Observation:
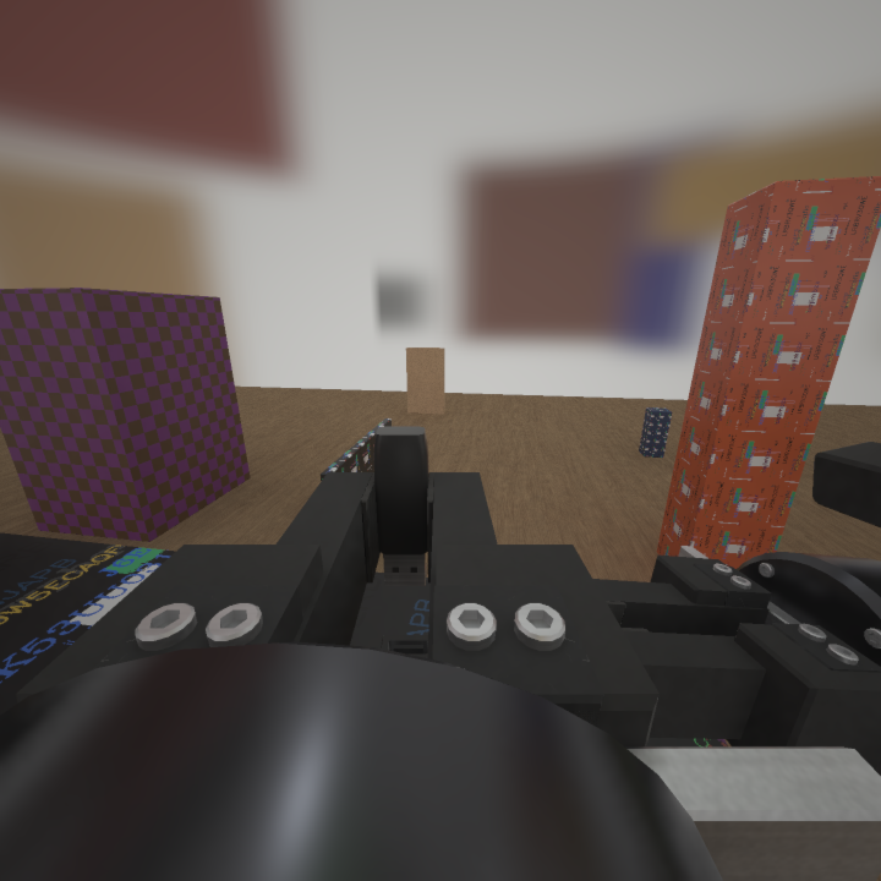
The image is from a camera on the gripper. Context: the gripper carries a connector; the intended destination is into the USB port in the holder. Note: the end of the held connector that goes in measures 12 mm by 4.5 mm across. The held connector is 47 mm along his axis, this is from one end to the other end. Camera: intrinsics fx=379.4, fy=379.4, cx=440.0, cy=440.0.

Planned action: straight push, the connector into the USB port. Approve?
Yes. It's lined up and straight, so slide it straight in.
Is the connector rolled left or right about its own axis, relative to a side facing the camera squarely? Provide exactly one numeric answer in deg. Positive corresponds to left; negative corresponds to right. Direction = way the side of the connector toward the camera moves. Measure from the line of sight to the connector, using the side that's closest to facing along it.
6
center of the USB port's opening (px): [408, 647]
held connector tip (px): [405, 581]
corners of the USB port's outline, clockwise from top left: [389, 640], [428, 640], [427, 653], [387, 653]
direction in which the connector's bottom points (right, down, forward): [0.00, 0.95, 0.31]
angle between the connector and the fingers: 90°
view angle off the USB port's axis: 44°
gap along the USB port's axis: 2.49 cm
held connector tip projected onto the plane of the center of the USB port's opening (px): [408, 647]
